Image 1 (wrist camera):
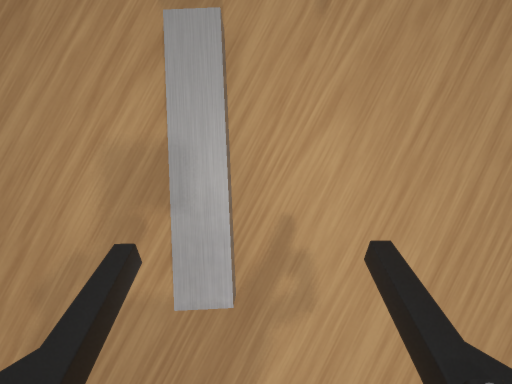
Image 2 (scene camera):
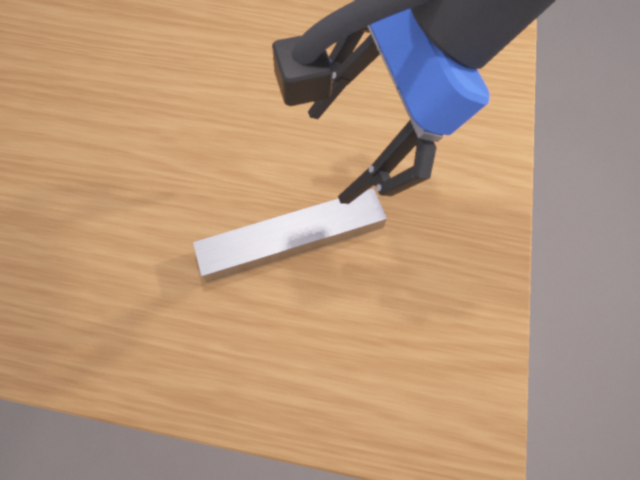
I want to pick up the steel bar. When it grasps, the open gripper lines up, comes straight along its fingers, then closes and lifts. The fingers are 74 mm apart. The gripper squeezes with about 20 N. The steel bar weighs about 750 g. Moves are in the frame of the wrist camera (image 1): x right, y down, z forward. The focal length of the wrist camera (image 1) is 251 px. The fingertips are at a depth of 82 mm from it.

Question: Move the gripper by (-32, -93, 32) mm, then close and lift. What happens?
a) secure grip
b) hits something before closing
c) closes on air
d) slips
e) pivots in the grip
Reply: c

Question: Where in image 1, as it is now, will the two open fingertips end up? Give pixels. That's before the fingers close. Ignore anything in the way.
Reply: (102, 30) and (266, 28)
